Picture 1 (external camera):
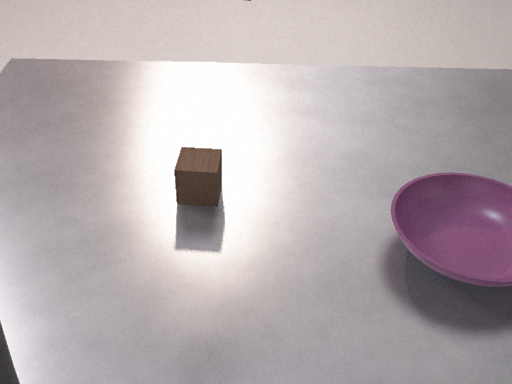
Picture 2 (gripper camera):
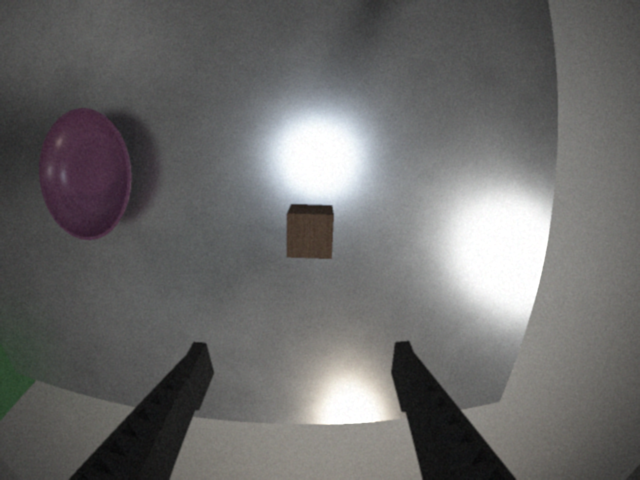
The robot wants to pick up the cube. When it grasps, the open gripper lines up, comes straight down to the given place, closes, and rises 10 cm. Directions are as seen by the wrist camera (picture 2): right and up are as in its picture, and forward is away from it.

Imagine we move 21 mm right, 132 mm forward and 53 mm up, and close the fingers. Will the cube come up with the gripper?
No.

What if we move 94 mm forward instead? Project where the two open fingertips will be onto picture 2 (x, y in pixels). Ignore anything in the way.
(256, 308) and (361, 307)

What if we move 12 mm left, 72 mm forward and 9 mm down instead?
(232, 330) and (346, 330)

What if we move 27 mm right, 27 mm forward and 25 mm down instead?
(287, 388) and (431, 381)
